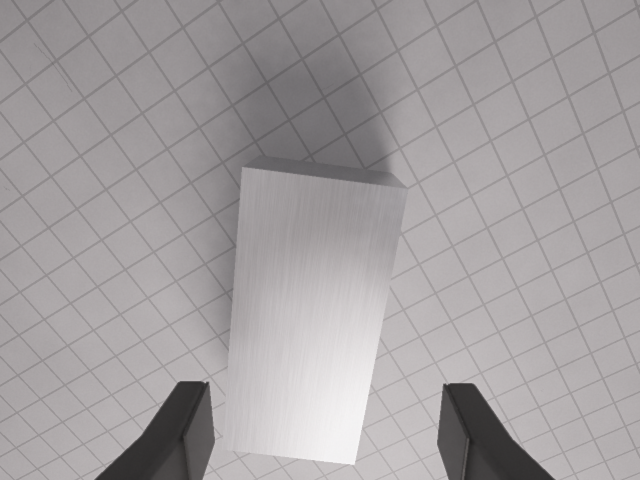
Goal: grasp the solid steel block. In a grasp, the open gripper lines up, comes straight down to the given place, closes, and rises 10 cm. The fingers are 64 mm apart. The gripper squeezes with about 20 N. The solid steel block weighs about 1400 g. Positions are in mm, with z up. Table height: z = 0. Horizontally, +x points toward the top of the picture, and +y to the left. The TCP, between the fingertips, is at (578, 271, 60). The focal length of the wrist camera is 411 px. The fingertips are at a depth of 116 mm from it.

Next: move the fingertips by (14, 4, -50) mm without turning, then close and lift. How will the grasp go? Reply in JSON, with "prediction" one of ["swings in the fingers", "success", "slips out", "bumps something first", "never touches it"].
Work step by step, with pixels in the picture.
Open fingertips: (232, 292) and (397, 292)
Their height above the table: 10 mm
Way in: clear.
The fingers overlap it by 24 mm from their tips.
Width at the pads: 52 mm
Once gripped, the pads press on it about 5° from head-on.
Weight: about 1400 g
Center of mass: (307, 310), 4 mm horizontally from the middle of where it's gripped
The pads can hold that.
Answer: {"prediction": "success"}

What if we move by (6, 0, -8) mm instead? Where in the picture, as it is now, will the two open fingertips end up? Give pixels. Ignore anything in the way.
(218, 377) and (434, 379)
